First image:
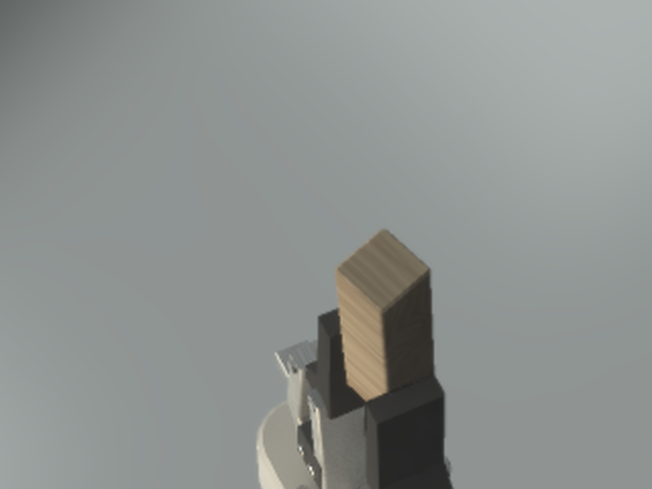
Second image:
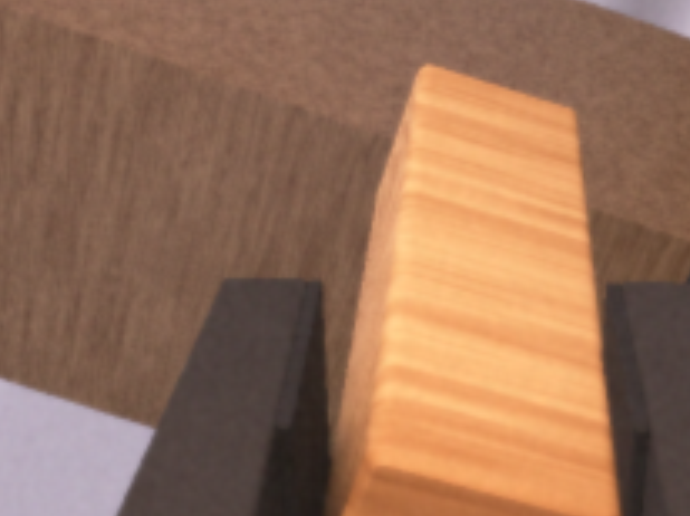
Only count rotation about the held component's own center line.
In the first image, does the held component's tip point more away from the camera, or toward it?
toward

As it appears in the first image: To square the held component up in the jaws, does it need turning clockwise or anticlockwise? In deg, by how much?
clockwise, 18°

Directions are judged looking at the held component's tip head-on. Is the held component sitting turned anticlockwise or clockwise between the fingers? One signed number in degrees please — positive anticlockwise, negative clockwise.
18
